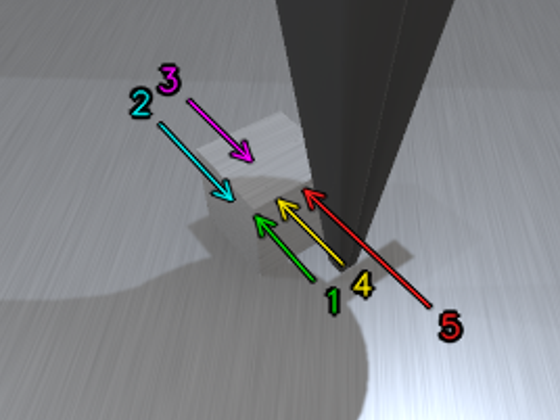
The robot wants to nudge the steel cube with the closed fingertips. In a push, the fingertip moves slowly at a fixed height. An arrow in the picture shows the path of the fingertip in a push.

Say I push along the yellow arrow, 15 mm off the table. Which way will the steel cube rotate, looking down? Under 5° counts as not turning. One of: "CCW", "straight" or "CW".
straight
